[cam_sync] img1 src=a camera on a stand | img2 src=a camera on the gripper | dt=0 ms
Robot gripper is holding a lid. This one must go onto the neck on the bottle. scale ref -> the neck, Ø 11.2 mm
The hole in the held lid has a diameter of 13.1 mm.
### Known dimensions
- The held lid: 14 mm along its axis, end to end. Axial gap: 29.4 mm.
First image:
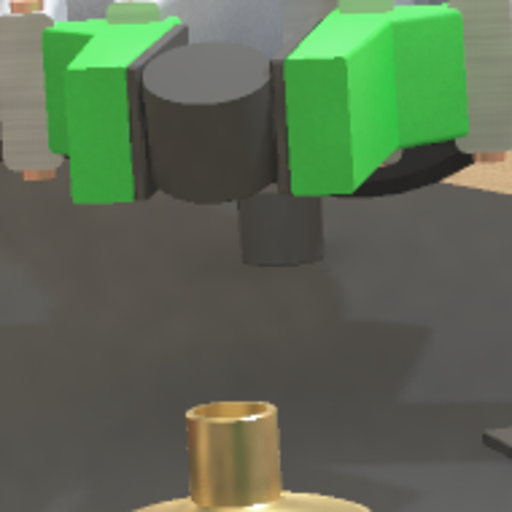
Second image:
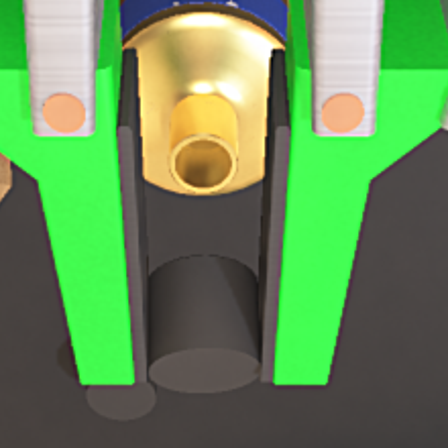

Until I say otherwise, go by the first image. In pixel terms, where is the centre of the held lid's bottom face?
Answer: (216, 172)

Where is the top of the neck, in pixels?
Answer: (231, 410)

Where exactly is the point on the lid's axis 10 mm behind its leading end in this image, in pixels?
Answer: (209, 100)

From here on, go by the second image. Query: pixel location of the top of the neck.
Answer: (203, 164)

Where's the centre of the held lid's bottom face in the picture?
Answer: (201, 281)

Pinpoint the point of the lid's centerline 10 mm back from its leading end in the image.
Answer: (204, 345)

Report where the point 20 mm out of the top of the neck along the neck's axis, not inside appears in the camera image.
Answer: (203, 246)

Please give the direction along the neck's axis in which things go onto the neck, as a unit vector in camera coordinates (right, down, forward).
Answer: [0.00, -0.80, 0.60]

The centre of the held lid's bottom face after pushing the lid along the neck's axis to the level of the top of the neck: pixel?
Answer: (201, 157)

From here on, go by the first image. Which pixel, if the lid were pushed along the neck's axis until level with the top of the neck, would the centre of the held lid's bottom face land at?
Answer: (230, 407)

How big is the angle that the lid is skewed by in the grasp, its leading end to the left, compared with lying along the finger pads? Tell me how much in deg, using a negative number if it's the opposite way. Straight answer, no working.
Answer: 2

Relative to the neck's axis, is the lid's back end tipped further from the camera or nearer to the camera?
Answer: Nearer

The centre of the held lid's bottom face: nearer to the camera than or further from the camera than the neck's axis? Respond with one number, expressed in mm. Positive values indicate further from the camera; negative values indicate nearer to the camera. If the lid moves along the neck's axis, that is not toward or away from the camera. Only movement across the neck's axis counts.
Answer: 1.4

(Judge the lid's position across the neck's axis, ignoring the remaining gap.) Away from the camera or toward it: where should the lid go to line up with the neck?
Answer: Toward it

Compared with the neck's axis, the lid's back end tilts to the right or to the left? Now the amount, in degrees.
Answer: Left, 1 degree

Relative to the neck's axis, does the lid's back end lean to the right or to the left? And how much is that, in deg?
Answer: Left, 1 degree
